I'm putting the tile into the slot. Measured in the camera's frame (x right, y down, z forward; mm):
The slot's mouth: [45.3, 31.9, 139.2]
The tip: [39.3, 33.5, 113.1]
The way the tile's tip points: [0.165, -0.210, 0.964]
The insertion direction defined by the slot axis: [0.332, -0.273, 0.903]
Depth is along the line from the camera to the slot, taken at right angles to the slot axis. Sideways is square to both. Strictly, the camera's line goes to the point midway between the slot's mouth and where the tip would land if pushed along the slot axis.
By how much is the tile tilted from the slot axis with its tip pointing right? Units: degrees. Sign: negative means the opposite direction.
-10.0

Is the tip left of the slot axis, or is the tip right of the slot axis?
Right

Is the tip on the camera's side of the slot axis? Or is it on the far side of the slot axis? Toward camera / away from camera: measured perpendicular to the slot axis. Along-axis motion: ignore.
Camera's side

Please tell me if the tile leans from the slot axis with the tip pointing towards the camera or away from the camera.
Away
